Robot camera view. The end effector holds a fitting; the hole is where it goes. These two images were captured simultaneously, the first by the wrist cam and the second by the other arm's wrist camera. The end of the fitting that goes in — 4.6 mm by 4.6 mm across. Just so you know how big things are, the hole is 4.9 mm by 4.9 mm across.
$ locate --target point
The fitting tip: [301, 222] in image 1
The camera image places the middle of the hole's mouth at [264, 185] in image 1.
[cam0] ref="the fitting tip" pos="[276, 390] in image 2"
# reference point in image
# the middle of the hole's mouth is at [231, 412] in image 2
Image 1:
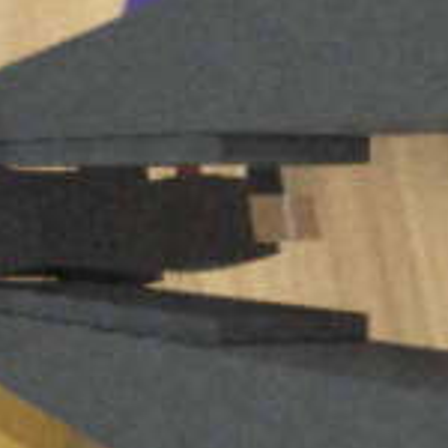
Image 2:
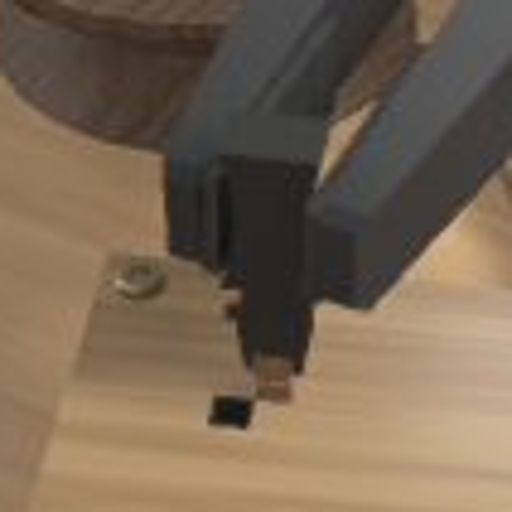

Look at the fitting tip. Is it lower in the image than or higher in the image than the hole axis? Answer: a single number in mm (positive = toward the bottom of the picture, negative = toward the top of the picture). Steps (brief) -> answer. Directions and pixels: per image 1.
Leading end at [301, 222], hole at [264, 185]
Gap along the axis ≈ 0.2 mm
Pushed straight in, it lands at [303, 222]
Its miss has a component of 37.2 px toward the bottom of the picture
Scale that way ≈ 9.99 px/mm
Offset = 37.2 / 9.99 = 3.7 mm
Final answer: 3.7

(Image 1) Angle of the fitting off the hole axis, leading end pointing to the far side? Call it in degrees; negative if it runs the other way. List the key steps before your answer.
If it were straight, the fitting would be seen about 49° from end-on
It's seen about 49° from end-on
Its rear end leans 49 - 49 = 0°
Final answer: 0

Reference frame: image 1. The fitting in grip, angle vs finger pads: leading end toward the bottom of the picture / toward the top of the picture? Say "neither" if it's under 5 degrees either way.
neither

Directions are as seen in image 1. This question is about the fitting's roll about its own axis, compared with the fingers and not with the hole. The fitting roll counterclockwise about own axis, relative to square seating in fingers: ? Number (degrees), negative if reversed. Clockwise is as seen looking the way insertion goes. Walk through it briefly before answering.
Across its leading end, its midline runs from [298, 200] to [305, 245]
Square in the fingers, that would run from [302, 199] to [301, 246]
So it's rolled about 14° counterclockwise
Final answer: 14

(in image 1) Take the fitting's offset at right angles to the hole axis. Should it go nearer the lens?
No

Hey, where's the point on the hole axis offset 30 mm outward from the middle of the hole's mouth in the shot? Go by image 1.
[5, 184]

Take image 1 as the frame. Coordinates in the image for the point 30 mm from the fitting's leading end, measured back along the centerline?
[34, 224]

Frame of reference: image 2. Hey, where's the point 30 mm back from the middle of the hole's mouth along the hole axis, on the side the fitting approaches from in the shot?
[226, 229]

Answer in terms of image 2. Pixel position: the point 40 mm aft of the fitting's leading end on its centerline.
[275, 141]

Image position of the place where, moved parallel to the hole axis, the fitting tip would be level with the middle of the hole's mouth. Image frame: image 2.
[276, 390]

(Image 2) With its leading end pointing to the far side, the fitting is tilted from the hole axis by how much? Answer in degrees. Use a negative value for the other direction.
0
